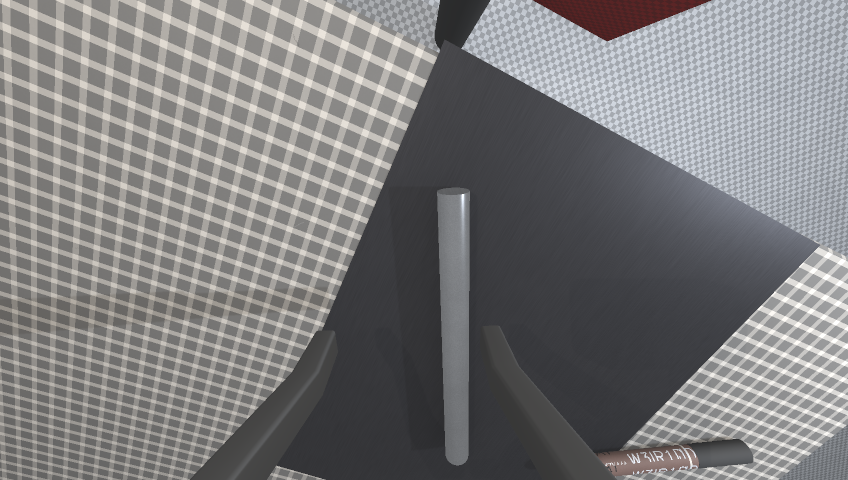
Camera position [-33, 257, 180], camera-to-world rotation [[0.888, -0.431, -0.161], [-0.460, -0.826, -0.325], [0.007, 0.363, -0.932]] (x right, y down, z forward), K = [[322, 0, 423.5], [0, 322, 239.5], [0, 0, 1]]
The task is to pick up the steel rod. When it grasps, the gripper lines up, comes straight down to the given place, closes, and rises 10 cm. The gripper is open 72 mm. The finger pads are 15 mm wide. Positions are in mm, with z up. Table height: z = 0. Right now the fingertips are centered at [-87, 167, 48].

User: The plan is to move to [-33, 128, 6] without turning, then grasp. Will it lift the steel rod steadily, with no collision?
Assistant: No

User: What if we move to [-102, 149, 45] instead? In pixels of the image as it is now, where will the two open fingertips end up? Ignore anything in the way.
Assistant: [332, 372] and [466, 368]

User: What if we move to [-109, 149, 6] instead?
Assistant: [339, 331] and [449, 328]

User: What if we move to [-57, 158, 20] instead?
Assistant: [400, 300] and [525, 296]

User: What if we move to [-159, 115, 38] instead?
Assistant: [288, 435] and [404, 432]

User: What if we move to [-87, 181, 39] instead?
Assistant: [326, 309] and [465, 305]

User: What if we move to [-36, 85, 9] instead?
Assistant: [482, 361] and [589, 358]

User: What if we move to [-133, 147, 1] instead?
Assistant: [313, 343] and [418, 340]
